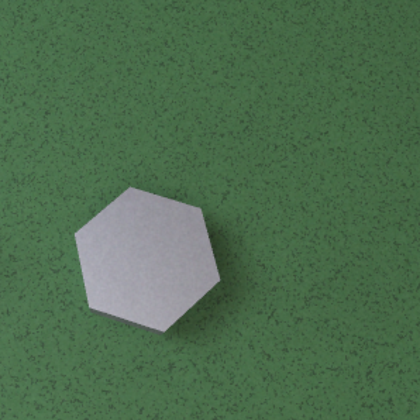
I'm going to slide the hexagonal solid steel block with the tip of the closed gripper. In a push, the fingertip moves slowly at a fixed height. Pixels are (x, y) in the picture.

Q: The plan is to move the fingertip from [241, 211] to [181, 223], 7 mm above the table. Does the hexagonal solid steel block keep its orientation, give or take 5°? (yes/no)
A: no
